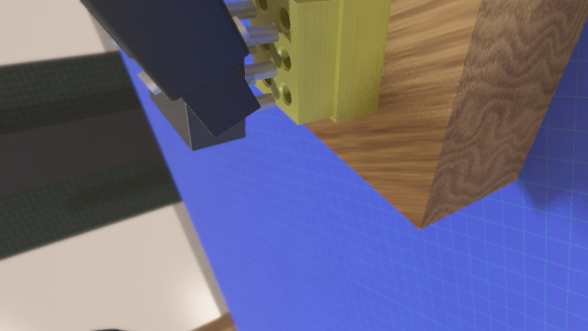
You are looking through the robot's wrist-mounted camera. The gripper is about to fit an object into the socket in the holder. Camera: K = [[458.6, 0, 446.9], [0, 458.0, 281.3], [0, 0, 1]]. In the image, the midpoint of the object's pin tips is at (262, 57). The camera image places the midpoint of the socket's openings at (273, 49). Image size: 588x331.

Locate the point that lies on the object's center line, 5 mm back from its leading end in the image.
(248, 59)

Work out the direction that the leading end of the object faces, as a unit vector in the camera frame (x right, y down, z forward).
[0.69, -0.43, 0.58]

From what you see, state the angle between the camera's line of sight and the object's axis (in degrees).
63.9

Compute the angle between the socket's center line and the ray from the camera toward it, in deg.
62.6

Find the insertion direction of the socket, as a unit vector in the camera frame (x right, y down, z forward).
[0.69, -0.43, 0.58]

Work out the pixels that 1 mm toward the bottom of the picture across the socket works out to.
3.6

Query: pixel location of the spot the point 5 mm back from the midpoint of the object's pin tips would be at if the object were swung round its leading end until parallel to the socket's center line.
(248, 59)

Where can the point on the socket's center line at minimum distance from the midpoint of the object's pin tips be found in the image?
(266, 50)

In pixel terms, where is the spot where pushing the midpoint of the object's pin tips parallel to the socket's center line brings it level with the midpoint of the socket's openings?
(269, 56)

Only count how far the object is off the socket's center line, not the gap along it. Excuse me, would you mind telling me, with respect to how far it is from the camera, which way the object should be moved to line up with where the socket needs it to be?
Nearer the camera

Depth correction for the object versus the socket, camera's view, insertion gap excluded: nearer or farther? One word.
nearer

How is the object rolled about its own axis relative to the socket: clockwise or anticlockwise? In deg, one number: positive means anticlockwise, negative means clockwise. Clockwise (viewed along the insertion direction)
-8.3

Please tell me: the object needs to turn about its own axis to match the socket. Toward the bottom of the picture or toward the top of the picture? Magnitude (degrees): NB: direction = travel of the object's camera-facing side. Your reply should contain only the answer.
8.3° up

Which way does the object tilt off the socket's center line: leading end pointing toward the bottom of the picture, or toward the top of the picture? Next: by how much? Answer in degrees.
0.0°
